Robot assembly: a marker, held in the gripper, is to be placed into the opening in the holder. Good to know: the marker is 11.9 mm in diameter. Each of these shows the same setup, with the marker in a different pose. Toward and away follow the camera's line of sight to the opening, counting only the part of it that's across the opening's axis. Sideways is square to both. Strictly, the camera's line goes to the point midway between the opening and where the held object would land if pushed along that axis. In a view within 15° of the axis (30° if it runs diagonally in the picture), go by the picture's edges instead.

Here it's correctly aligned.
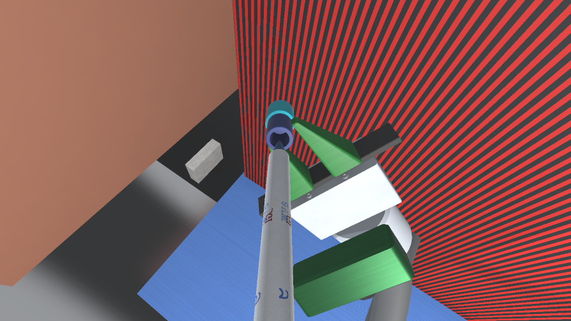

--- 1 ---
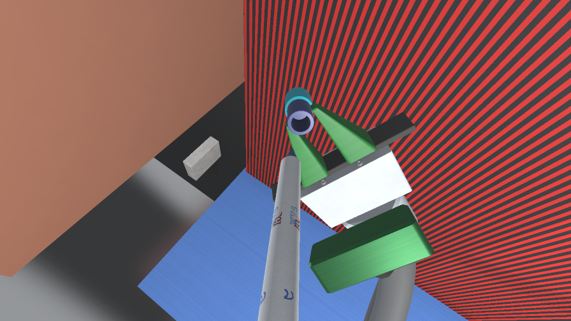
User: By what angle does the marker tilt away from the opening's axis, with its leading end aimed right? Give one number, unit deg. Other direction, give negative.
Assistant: 3
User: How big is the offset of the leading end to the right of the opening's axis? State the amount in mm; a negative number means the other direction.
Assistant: -7
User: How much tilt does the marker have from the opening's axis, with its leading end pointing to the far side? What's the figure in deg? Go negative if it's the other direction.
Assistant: 3
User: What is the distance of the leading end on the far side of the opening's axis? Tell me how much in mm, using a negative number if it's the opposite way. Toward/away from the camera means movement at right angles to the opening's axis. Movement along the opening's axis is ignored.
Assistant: 12

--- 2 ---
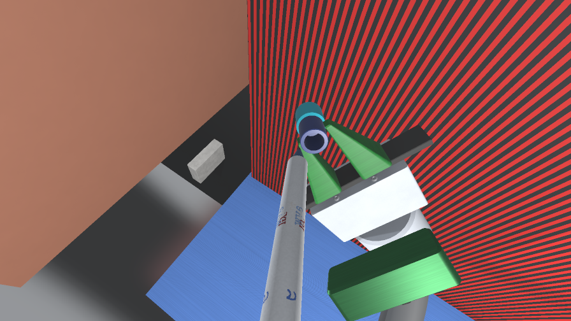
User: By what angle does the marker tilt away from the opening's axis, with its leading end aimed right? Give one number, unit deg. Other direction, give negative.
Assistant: 5
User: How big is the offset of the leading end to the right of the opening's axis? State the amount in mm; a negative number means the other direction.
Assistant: -10
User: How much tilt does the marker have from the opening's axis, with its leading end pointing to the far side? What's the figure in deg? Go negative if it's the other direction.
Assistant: 3
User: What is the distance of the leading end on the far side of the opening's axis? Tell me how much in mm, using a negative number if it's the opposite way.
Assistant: 3

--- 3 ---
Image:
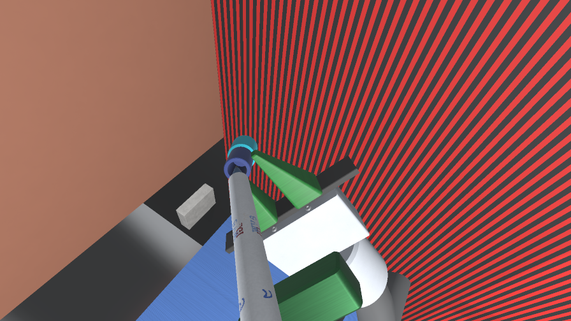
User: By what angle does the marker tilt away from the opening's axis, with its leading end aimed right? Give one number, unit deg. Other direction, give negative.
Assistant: -11
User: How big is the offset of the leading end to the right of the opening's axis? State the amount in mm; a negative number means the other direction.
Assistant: -1
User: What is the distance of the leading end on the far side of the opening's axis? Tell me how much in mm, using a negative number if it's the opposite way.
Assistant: -3

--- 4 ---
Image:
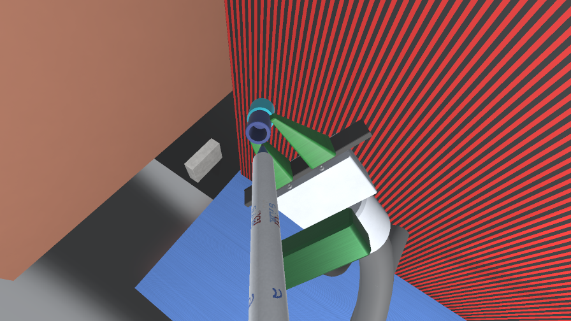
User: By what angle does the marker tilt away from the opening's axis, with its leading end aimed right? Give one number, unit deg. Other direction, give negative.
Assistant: -5
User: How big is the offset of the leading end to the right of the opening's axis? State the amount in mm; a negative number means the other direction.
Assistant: 4
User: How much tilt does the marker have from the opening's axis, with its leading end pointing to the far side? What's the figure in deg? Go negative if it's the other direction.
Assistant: 2
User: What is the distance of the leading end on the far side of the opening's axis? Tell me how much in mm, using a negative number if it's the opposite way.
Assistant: -3

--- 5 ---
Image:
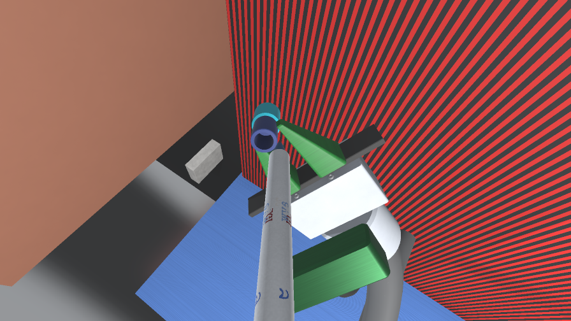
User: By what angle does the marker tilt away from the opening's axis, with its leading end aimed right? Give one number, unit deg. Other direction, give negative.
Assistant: 0
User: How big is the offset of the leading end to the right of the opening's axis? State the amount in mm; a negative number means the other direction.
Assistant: 10
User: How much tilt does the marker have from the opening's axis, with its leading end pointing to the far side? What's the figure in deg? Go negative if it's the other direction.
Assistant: 0
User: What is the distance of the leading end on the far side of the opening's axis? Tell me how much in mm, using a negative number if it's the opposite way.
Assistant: -4

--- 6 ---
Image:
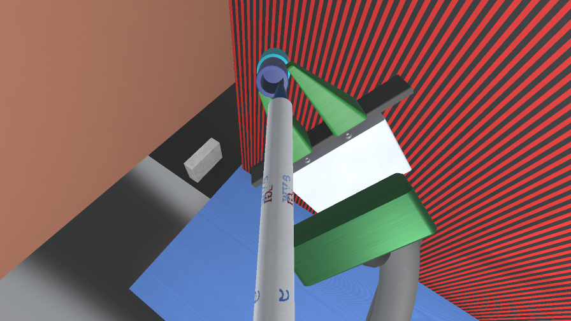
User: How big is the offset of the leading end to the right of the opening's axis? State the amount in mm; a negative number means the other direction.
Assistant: 5
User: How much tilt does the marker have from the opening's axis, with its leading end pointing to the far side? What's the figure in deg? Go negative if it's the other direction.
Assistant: -21
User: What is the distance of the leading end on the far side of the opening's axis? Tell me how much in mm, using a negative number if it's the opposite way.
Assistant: -2

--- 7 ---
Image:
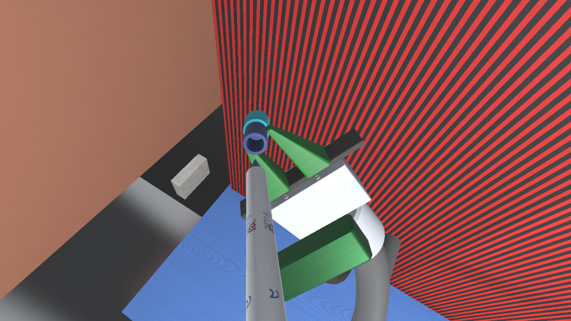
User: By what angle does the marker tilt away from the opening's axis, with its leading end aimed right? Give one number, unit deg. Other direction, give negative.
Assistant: -4
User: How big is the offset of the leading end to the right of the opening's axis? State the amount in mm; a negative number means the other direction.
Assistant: 1
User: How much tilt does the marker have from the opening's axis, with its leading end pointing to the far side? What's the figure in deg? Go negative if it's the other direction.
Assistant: 4
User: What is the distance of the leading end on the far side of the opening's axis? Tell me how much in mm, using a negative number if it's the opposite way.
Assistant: 2
